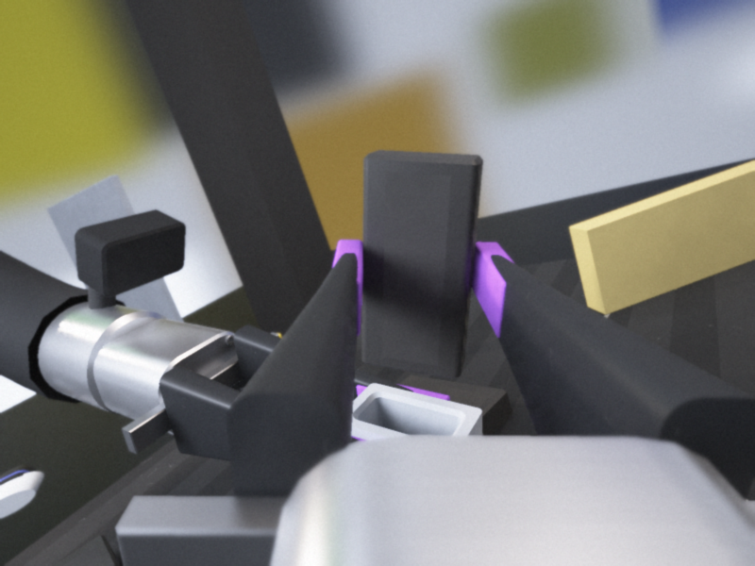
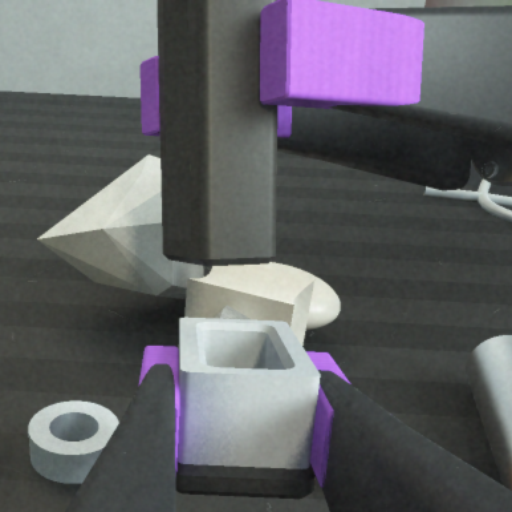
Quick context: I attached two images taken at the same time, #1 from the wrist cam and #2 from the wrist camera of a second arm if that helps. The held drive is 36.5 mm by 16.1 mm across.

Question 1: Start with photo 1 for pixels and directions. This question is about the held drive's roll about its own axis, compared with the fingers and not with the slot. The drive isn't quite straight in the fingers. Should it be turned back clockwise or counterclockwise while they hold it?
It should be turned back counterclockwise, 17 degrees.
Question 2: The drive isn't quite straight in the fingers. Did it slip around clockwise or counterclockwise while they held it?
It slipped around clockwise, 17 degrees.
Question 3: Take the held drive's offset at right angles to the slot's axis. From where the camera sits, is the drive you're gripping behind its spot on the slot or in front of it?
Behind
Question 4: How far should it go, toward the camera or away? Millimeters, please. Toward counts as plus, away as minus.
+6.3 mm
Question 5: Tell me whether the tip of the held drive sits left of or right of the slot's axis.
Right
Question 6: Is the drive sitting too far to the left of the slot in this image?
No
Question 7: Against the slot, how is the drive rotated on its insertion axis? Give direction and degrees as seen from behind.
Anticlockwise 14°
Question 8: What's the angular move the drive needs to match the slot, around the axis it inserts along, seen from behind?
14 degrees clockwise
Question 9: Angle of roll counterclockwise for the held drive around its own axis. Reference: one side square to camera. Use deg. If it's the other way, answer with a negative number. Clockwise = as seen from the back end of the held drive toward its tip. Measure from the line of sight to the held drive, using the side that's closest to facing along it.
-11
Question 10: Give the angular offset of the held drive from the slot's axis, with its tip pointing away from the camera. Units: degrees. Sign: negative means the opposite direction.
0
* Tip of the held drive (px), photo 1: (413, 362)
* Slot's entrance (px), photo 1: (408, 415)
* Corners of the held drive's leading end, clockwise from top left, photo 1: (375, 347), (461, 361), (456, 379), (365, 364)
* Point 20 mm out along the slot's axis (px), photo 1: (403, 368)
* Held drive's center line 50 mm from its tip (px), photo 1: (420, 232)
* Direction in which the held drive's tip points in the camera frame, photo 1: [-0.02, 0.94, 0.35]
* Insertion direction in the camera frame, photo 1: [0.10, 0.93, 0.36]
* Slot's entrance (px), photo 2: (240, 342)
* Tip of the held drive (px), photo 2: (214, 261)
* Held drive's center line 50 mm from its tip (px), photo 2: (212, 14)
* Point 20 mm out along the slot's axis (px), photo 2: (247, 255)
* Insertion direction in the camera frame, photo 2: [-0.03, 0.94, 0.34]
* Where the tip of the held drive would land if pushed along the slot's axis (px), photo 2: (209, 341)
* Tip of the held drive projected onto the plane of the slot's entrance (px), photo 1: (416, 404)
